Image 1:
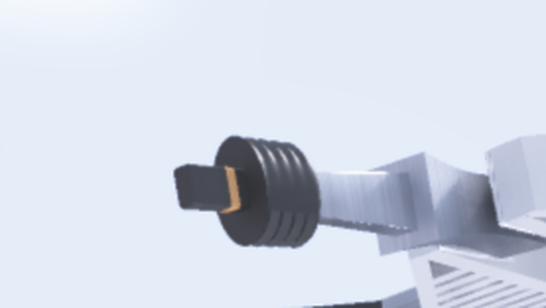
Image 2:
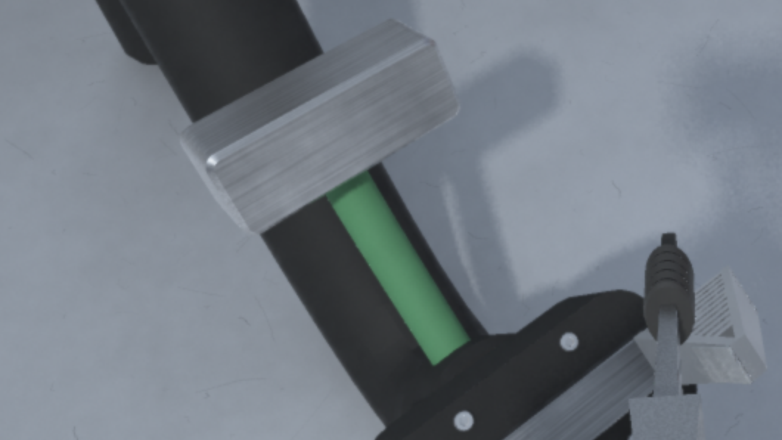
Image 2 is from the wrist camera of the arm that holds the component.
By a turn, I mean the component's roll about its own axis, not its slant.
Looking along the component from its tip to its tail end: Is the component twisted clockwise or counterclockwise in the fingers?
clockwise

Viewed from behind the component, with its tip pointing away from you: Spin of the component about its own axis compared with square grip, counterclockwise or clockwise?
counterclockwise
